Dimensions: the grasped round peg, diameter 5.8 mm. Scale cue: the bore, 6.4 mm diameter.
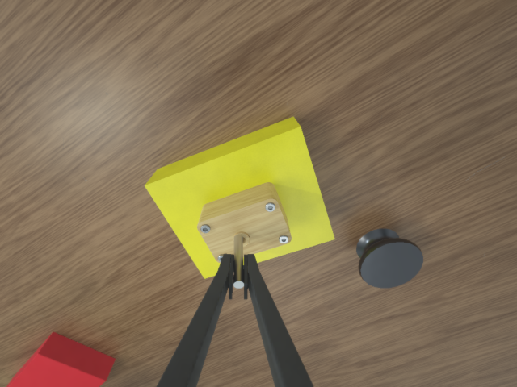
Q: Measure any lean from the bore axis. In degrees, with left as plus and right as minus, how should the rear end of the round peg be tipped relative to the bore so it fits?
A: +2°

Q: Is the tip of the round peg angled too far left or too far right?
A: Too far left

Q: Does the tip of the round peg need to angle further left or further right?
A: Further right

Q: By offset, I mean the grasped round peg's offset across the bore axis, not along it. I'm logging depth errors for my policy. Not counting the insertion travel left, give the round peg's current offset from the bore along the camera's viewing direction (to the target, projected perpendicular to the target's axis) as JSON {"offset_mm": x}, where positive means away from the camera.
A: {"offset_mm": -3.1}

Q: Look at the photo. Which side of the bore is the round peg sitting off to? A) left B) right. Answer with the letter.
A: A

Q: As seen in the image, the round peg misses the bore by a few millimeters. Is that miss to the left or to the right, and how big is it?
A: To the left, 2.0 mm

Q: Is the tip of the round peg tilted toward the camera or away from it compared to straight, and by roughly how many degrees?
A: Toward the camera, 4°

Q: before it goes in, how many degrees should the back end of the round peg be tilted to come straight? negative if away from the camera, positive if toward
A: +4°

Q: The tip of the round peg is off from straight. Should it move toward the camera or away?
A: away
